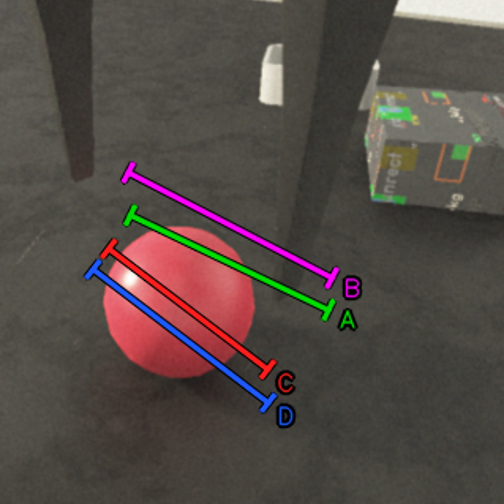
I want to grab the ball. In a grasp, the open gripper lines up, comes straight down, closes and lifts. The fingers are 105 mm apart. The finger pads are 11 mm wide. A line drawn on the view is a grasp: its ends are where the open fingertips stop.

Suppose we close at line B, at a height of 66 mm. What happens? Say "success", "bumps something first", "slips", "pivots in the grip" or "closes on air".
closes on air
